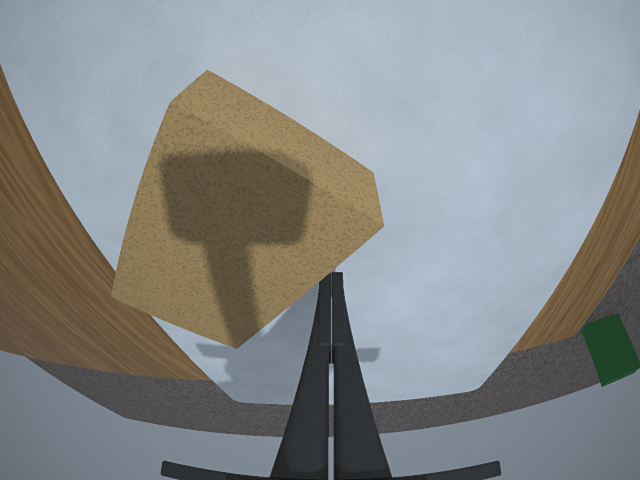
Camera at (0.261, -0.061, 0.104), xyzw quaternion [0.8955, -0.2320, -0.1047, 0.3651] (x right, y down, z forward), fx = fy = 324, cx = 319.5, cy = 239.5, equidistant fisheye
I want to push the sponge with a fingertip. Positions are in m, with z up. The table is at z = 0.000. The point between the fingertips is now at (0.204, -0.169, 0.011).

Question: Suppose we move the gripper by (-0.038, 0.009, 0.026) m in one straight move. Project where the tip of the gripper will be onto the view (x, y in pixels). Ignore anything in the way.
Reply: (249, 341)

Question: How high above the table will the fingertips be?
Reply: 0.037 m

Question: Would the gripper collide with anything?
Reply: Yes.
